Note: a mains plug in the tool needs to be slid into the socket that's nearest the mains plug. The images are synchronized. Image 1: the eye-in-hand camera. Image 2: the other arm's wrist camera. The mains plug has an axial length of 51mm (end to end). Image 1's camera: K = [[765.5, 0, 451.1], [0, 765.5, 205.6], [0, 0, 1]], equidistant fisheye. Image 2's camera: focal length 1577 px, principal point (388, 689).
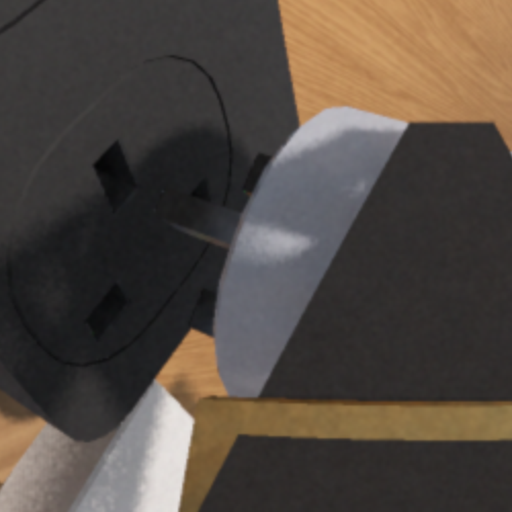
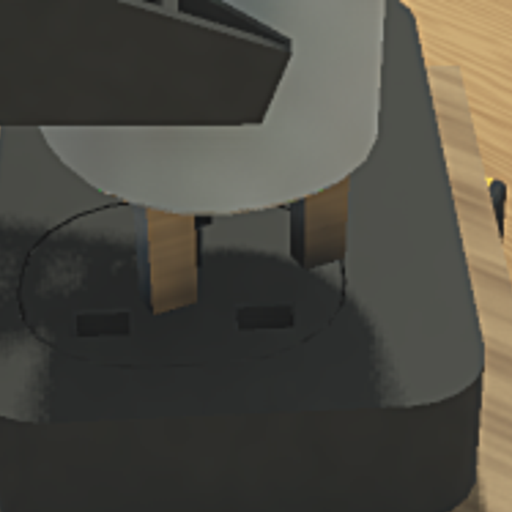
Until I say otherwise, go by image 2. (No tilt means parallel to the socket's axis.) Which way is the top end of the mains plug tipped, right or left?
It's tipped right.
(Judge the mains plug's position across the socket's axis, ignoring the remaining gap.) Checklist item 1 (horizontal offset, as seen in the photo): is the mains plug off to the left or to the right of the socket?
Right
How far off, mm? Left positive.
-4.3 mm
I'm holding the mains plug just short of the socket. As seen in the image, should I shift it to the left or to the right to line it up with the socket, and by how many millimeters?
To the left, 4.3 mm
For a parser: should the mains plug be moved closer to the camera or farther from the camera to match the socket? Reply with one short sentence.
It should be moved farther from the camera.
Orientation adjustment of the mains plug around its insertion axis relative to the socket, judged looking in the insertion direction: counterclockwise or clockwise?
clockwise
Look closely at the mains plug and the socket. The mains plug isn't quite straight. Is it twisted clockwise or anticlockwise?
anticlockwise
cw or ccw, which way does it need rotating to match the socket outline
cw
